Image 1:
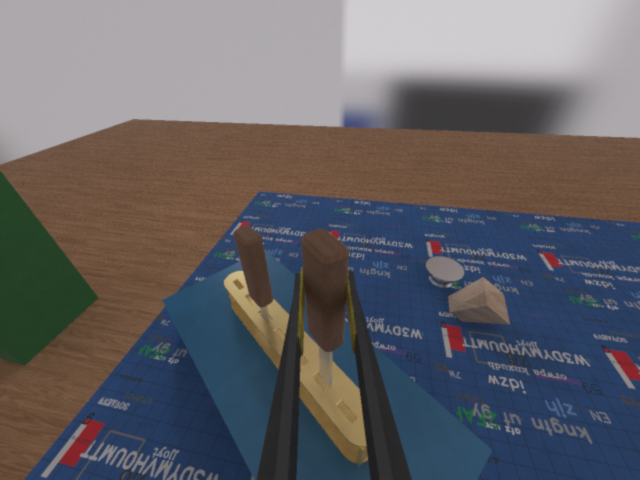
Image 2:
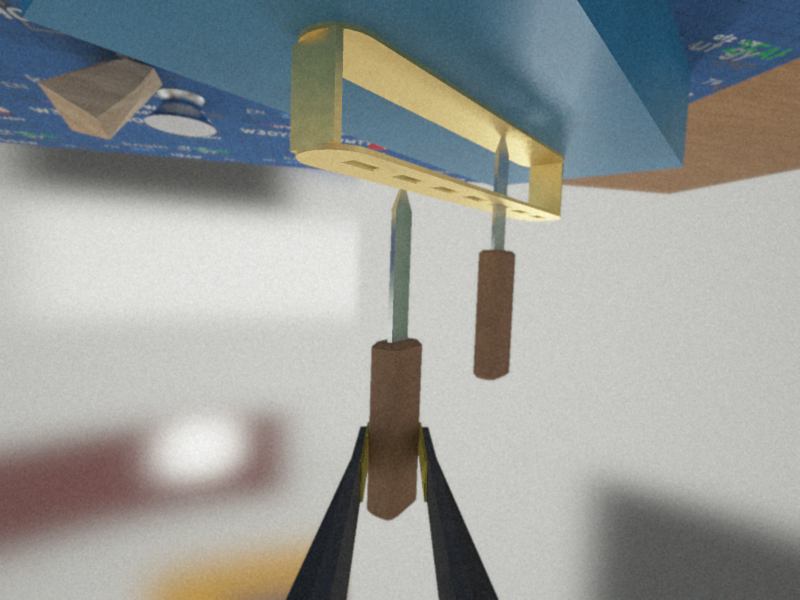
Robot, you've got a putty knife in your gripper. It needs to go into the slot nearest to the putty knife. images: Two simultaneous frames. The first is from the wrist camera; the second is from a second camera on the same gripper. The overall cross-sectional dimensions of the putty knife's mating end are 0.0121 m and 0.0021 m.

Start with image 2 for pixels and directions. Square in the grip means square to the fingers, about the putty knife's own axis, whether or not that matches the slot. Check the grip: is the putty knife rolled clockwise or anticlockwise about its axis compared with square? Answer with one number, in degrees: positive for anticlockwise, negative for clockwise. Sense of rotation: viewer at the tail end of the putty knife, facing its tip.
32

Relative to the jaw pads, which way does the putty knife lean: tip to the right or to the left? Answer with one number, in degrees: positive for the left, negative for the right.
-1

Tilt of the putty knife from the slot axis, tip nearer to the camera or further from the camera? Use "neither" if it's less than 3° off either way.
neither

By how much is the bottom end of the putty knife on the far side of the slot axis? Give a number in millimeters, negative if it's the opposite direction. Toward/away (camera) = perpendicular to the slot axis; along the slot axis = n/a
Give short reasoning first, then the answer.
Image 2: tip at x=402, y=189, slot at x=409, y=179
Image 1: tip at x=325, y=383, slot at x=322, y=381
Let g be the gap along the axis, d the offset away from image 2's camera, and s the offset to the right in image 2
s ≈ -2.6 mm
In image 2 it looks 3.9 mm out along the axis: 0.98 g + 0.2 d = 3.9
In image 1 it looks -1.4 mm out along the axis: 0.42 g + 0.91 d - 0.01 s = -1.4
Solving: g = 4.7 mm, d = -3.8 mm
So: -3.8

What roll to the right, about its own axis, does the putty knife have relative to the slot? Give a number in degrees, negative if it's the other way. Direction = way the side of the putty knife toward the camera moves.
8
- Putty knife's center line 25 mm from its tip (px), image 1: x=325, y=365
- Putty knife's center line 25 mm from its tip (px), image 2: x=400, y=254
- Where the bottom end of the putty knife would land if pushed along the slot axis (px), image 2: x=403, y=177
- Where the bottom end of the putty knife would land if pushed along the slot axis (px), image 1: x=325, y=386
